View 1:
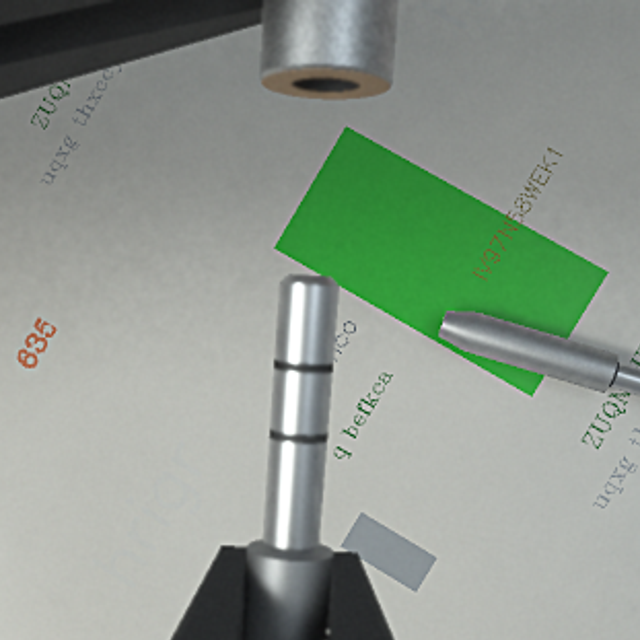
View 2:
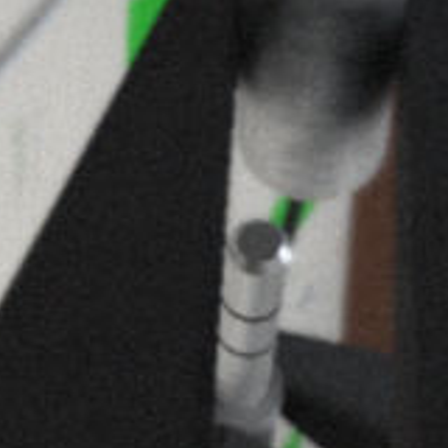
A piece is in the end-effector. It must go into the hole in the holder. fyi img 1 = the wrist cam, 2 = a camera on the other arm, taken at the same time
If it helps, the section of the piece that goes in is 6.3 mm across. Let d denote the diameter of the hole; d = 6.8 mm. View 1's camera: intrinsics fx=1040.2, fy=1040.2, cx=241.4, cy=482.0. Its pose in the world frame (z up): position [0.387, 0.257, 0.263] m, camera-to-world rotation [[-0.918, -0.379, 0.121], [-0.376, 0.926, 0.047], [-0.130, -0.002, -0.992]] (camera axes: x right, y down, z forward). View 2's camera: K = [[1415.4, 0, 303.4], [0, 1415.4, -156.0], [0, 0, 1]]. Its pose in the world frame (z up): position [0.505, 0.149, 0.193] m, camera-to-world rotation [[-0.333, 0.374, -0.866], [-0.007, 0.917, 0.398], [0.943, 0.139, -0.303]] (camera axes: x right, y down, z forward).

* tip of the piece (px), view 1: [310, 275]
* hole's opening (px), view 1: [325, 84]
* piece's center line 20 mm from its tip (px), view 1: [296, 461]
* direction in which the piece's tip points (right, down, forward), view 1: [0.06, -0.98, -0.20]
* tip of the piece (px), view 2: [259, 241]
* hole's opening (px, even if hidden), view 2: [311, 138]
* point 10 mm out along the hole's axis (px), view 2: [306, 200]
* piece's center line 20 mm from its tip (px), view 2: [245, 341]
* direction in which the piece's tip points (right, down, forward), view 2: [0.10, -0.72, -0.68]
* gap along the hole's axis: 18 mm
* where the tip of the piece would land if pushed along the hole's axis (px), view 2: [263, 131]
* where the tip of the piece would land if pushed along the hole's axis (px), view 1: [320, 94]

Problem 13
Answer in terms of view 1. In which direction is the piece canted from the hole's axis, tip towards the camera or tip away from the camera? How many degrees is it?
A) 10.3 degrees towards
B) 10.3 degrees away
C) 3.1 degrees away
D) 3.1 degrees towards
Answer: D

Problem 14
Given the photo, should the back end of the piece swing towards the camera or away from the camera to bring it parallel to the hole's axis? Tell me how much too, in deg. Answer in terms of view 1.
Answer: 3.1 degrees towards

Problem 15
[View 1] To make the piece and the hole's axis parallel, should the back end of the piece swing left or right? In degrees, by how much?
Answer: 0.9 degrees right

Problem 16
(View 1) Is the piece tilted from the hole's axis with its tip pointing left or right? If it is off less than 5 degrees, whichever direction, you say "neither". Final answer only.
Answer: neither

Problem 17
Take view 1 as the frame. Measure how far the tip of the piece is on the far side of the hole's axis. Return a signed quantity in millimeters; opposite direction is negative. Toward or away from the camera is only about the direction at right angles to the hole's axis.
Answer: 4

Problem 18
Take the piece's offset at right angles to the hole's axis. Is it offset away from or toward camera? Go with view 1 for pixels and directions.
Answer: Away

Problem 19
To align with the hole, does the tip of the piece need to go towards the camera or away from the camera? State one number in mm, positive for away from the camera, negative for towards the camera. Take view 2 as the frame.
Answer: 0

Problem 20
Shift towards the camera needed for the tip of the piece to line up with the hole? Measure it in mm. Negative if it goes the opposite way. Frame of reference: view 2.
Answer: 0
